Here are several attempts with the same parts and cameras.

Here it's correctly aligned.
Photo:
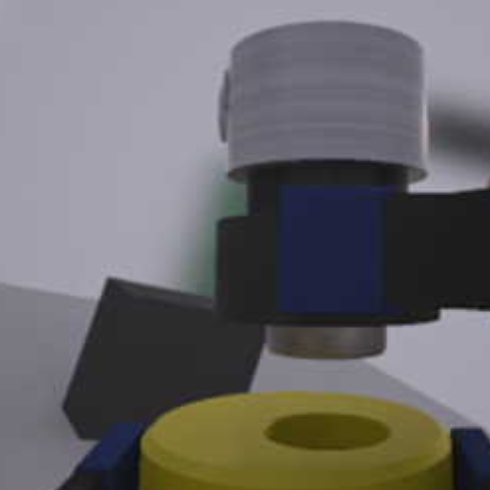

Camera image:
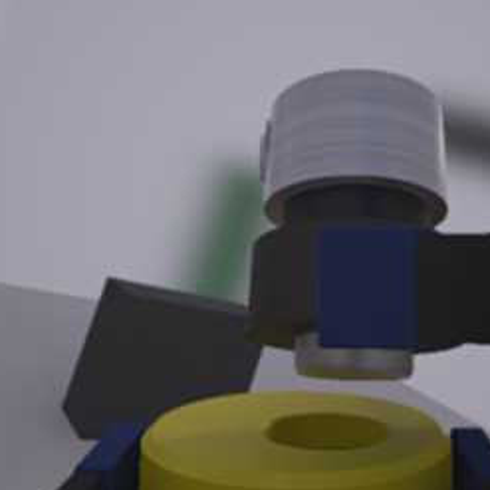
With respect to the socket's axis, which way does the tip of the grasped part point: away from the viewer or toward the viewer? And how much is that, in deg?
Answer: Toward, 16 deg
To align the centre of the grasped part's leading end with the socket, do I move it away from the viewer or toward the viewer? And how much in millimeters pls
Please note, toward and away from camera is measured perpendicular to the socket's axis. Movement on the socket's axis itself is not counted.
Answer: Toward, 3 mm
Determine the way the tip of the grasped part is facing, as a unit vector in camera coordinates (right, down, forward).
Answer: [-0.04, 0.92, -0.40]

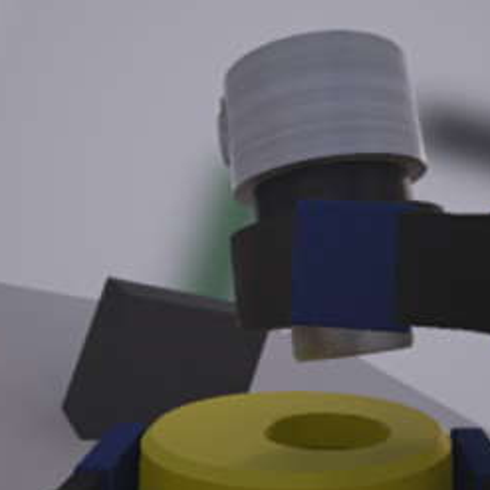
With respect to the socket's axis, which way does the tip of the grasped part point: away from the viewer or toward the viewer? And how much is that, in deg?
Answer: Toward, 6 deg
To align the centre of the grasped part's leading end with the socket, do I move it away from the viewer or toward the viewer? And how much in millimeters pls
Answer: 0 mm
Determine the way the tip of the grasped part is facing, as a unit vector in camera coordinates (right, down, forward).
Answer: [0.13, 0.96, -0.25]

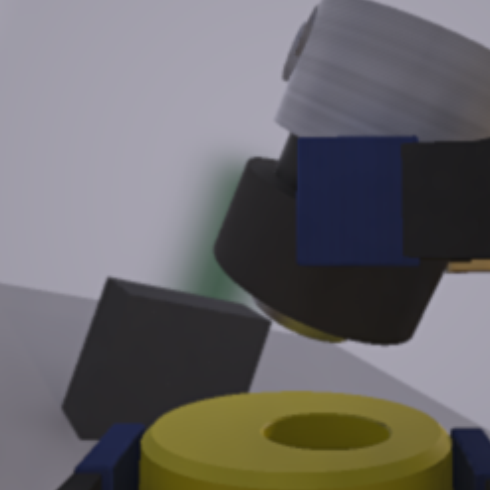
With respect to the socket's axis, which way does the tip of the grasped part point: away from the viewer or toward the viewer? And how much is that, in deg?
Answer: Away, 19 deg
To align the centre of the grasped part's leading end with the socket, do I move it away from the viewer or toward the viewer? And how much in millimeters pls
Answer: Toward, 6 mm
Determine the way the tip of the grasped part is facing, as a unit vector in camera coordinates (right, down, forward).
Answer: [-0.38, 0.90, 0.19]

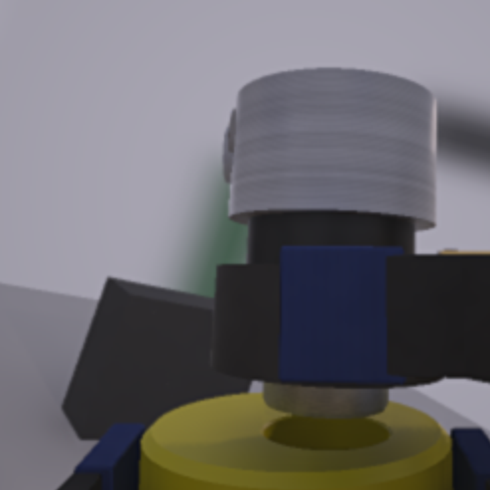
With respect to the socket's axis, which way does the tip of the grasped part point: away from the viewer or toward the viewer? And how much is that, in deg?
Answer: Toward, 2 deg
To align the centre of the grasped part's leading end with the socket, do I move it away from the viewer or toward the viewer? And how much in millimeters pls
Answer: Away, 4 mm
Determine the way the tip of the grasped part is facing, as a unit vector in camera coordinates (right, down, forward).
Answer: [-0.04, 0.99, -0.16]

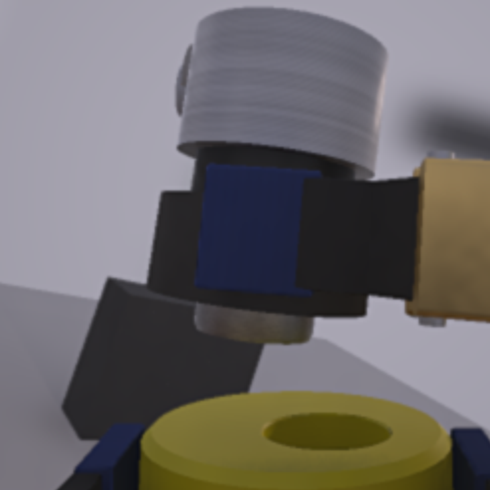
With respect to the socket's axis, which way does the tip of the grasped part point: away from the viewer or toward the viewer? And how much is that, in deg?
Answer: Away, 2 deg
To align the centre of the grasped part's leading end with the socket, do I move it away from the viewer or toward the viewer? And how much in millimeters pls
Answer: Toward, 3 mm
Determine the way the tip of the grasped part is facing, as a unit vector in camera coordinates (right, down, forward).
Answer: [-0.13, 0.99, -0.10]

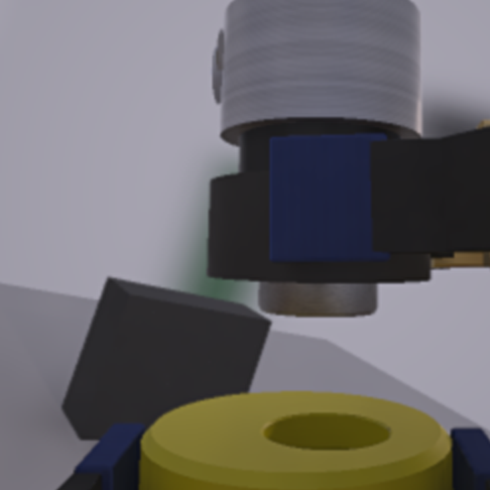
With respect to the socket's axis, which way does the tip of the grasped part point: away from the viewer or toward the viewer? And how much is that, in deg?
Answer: Away, 2 deg
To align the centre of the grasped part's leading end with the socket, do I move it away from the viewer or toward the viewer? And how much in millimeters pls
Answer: 0 mm
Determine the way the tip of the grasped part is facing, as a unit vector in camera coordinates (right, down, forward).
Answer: [-0.02, 1.00, -0.10]

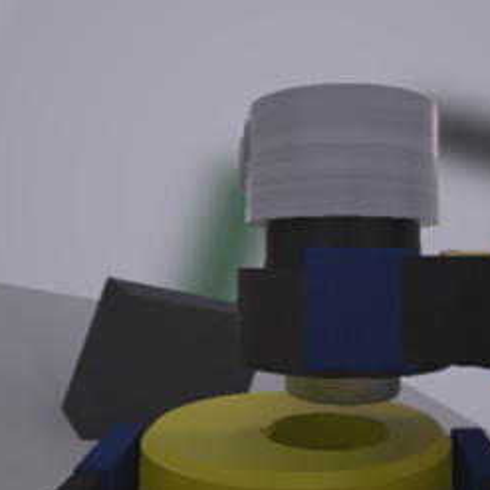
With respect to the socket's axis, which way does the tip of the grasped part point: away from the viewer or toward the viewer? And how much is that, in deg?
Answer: 0 deg
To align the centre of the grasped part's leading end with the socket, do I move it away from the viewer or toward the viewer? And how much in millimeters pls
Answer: Toward, 8 mm
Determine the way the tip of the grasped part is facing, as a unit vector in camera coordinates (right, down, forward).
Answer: [-0.01, 0.99, -0.13]
